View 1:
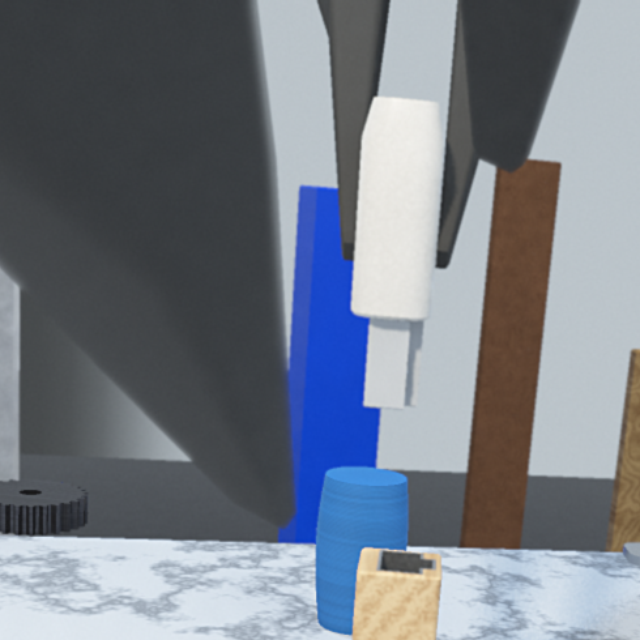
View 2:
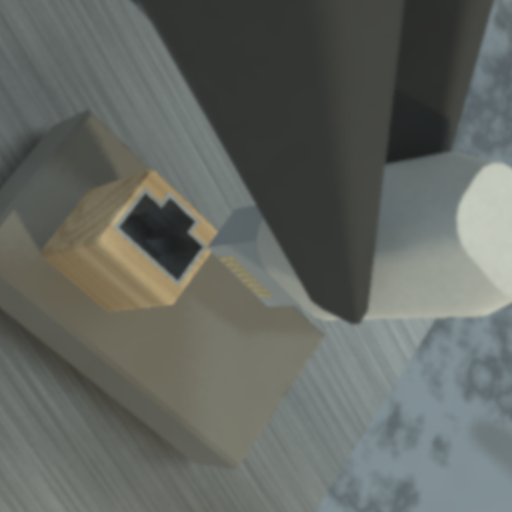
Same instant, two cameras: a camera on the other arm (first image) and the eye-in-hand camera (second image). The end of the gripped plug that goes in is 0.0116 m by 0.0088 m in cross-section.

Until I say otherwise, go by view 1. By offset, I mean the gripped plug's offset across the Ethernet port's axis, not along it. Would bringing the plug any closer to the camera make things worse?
Yes
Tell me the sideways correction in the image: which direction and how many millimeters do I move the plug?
Right, 5.0 mm
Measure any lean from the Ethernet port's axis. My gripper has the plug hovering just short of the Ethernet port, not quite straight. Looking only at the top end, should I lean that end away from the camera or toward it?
Away from the camera.
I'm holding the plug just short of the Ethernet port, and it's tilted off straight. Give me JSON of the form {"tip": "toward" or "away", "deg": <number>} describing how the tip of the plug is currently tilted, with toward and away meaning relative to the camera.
{"tip": "away", "deg": 2}
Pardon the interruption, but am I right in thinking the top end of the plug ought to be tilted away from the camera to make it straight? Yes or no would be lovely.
Yes
